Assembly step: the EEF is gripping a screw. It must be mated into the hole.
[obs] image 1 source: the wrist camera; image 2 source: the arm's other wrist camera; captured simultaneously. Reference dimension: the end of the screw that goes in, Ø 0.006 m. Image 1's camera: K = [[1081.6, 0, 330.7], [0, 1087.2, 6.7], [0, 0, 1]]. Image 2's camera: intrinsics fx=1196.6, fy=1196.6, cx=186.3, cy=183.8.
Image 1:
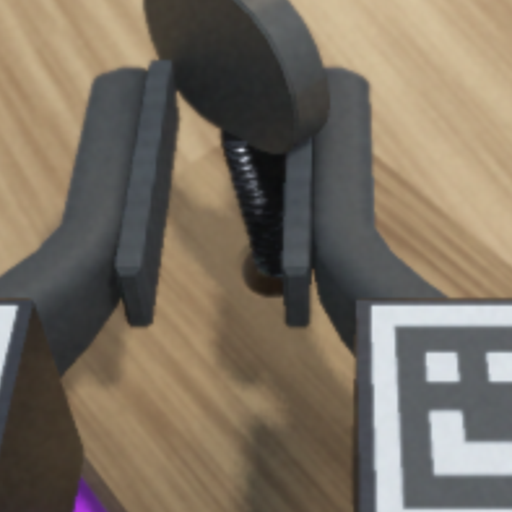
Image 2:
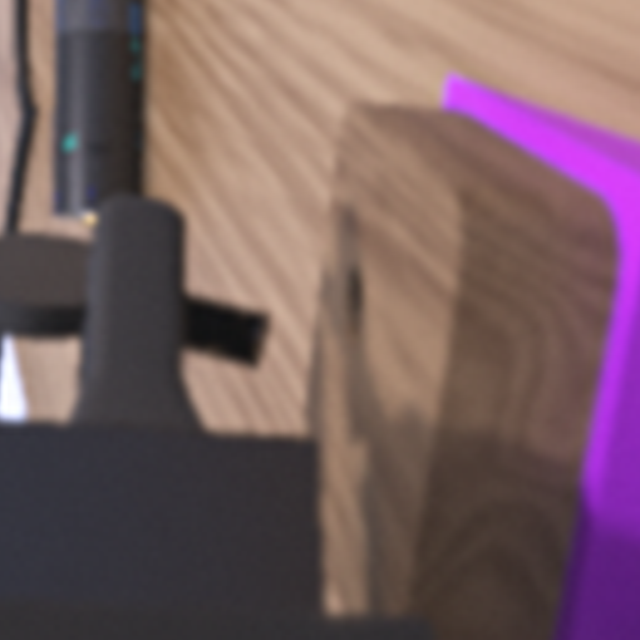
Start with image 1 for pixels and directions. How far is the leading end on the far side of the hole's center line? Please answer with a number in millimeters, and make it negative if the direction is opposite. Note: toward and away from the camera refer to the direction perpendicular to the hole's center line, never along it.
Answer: -5.9

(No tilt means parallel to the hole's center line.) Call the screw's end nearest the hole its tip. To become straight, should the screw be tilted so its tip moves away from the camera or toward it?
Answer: It should be tilted so its tip moves away from the camera.

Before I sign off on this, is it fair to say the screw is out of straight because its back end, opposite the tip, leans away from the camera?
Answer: Yes

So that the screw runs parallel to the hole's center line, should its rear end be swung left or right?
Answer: right

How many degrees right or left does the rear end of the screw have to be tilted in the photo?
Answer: 8° right.

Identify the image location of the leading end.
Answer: (285, 259)

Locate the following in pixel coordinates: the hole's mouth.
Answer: (274, 265)

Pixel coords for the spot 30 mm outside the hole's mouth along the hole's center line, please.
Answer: (253, 66)

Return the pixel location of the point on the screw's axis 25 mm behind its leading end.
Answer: (223, 29)

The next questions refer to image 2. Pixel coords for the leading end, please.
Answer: (263, 341)

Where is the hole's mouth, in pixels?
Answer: (353, 304)

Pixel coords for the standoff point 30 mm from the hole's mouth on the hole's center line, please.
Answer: (47, 282)

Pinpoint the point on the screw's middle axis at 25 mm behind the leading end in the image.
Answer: (20, 277)

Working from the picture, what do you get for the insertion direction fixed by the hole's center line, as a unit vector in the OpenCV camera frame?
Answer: [0.99, 0.08, 0.08]

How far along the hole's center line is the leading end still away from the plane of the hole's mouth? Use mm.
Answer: 9.4 mm

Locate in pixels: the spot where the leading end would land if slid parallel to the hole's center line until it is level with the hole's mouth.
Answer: (361, 348)

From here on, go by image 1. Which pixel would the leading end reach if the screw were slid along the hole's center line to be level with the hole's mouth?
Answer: (290, 313)

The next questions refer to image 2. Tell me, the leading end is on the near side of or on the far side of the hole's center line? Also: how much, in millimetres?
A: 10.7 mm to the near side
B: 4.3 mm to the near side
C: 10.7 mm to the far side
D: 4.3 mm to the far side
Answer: B

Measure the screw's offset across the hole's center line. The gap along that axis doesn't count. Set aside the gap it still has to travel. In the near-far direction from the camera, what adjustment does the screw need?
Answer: Move it farther from the camera.
